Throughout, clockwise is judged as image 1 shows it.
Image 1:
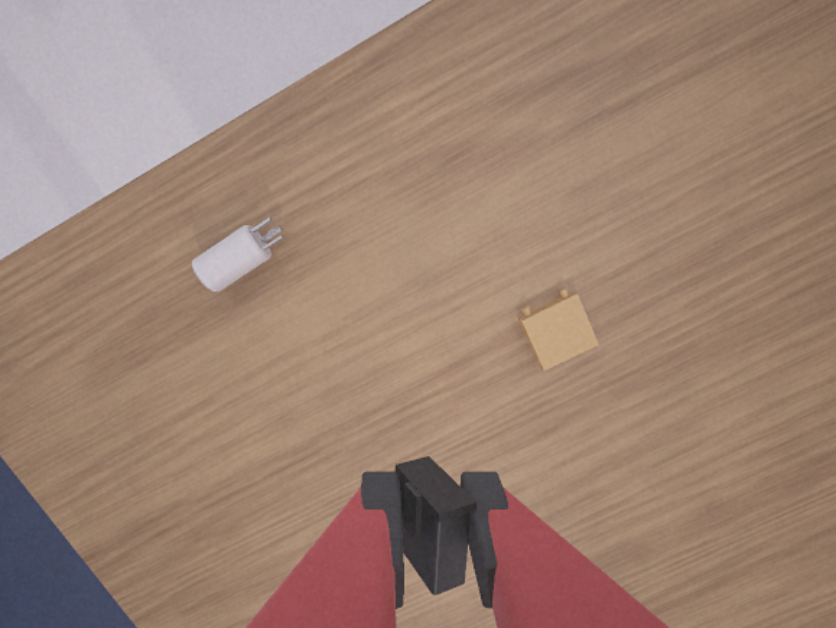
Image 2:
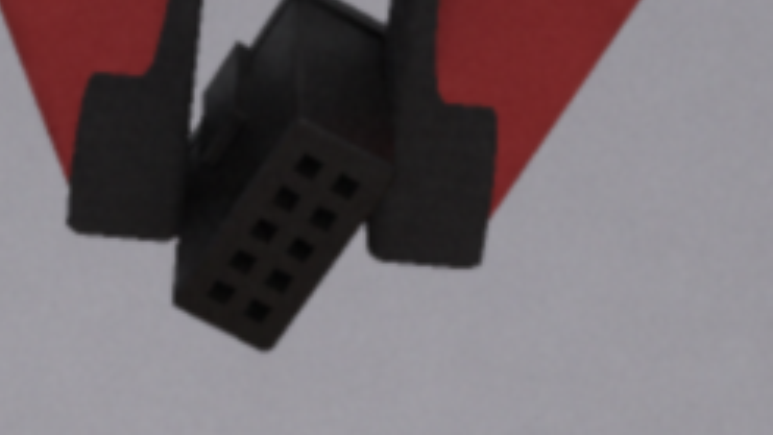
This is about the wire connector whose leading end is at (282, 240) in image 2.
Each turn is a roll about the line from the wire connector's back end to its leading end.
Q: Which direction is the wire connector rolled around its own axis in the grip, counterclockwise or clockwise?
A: counterclockwise
